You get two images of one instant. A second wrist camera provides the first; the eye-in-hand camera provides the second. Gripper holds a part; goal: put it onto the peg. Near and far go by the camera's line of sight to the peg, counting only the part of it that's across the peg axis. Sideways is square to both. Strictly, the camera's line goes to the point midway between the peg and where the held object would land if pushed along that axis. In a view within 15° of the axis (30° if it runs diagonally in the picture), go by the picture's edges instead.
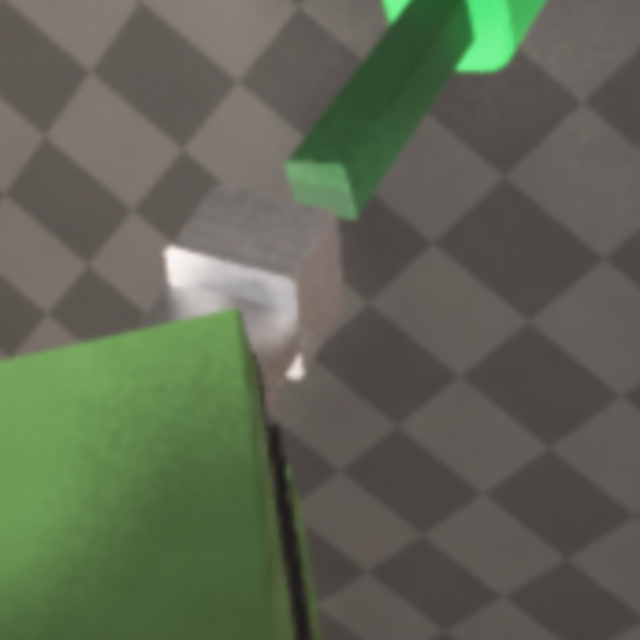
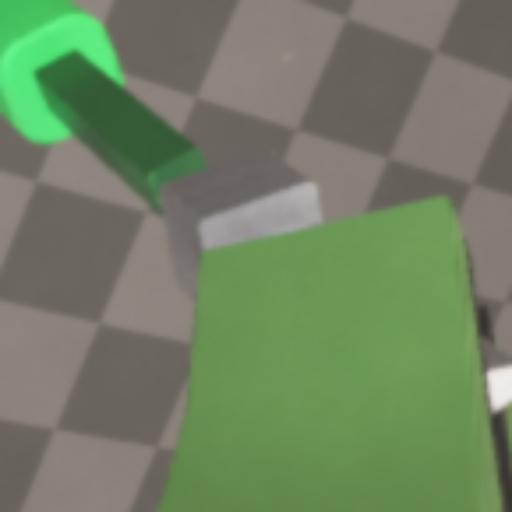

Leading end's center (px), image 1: x=280, y=245
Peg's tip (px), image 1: x=320, y=190
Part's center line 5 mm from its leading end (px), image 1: x=252, y=287
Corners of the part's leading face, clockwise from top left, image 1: x=213, y=179, x=339, y=209, x=345, y=310, x=225, y=279
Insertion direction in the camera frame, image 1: [0.44, -0.45, 0.77]
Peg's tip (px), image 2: x=182, y=184
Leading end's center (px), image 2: x=222, y=218
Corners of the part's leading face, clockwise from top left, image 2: x=155, y=183, x=267, y=145, x=285, y=251, x=176, y=291
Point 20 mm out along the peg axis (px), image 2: x=297, y=281
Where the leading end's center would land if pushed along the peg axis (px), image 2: x=182, y=185
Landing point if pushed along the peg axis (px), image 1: x=320, y=189
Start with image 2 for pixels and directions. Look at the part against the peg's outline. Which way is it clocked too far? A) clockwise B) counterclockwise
A
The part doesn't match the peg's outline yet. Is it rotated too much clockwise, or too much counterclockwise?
It's rotated too much clockwise.
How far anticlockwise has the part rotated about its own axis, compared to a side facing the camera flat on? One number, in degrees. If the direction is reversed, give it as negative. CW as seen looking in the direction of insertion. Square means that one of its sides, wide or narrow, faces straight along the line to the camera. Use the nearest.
-34
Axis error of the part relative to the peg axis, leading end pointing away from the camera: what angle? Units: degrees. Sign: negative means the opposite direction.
2
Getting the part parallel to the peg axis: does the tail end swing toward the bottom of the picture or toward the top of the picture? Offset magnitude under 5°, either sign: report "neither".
neither
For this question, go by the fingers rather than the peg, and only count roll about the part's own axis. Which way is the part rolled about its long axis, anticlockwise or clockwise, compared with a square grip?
Clockwise
